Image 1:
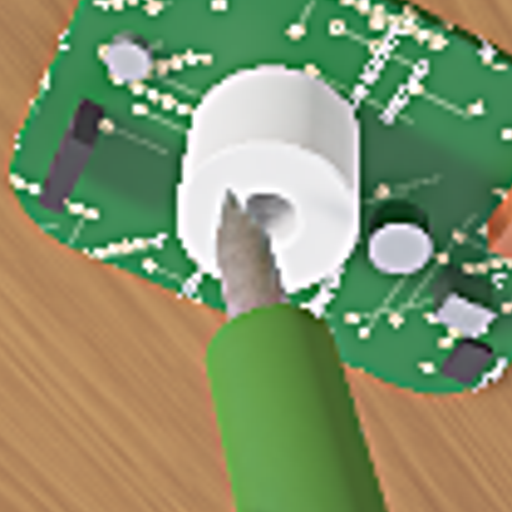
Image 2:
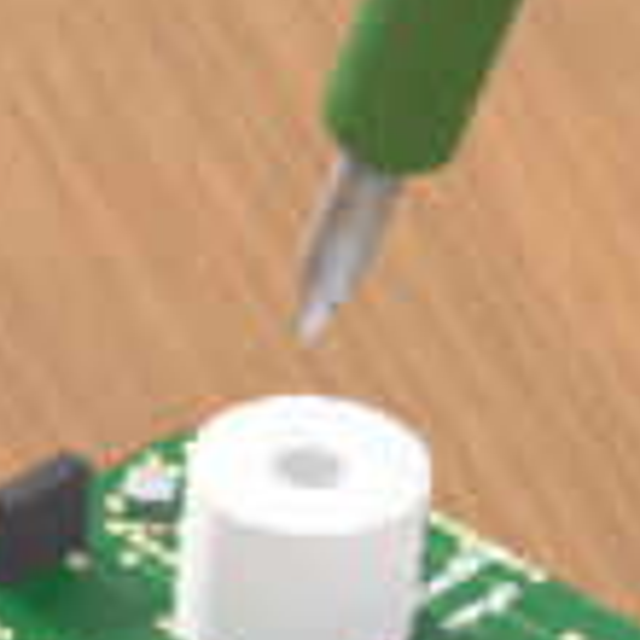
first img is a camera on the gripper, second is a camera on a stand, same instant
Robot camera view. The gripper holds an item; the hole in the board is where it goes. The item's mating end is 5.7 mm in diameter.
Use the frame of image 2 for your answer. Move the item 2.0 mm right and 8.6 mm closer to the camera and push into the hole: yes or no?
No. Swing the item's rear end 12.6 degrees left and 7.0 degrees farther from the camera, pivoting on its leading end. Then make that move, and push it straight in.
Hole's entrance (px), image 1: [267, 222]
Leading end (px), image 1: [228, 192]
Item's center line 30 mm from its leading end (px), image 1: [284, 406]
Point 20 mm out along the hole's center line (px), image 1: [255, 341]
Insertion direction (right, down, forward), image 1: [0.04, -0.63, 0.78]
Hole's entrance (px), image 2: [311, 462]
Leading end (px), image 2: [300, 341]
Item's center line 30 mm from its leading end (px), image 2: [416, 58]
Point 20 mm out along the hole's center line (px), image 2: [335, 254]
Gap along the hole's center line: 6.2 mm
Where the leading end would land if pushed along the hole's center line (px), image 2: [293, 404]
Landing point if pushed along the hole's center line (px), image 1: [232, 159]
